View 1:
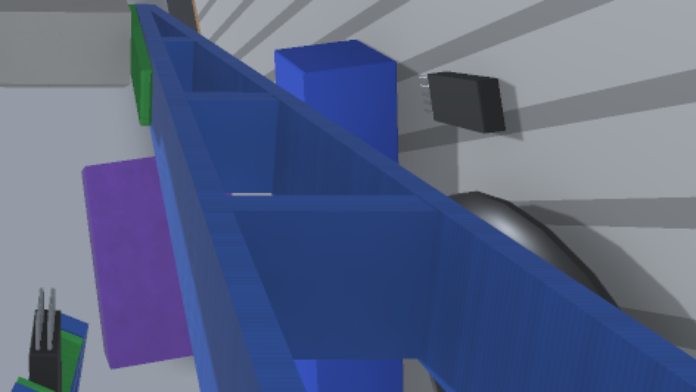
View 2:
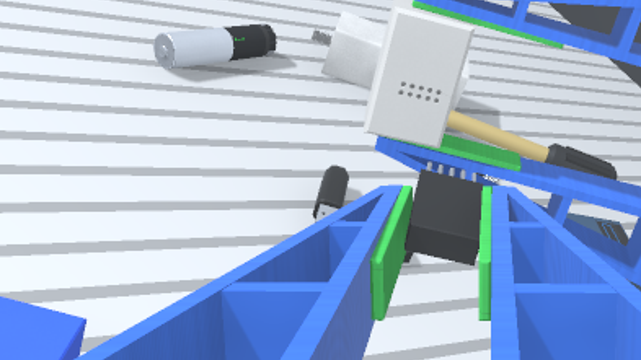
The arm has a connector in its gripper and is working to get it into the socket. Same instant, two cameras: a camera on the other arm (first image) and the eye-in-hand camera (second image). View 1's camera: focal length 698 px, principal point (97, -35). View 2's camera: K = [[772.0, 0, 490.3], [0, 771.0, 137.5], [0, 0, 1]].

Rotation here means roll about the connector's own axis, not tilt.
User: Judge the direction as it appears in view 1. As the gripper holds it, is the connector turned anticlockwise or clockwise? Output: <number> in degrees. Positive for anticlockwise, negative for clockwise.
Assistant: 15

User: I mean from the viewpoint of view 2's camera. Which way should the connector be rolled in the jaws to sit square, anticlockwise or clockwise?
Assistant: anticlockwise

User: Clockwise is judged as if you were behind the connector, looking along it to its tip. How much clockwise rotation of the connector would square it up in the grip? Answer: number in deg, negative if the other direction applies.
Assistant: -15

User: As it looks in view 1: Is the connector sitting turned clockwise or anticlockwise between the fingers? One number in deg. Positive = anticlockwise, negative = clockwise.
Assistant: 15
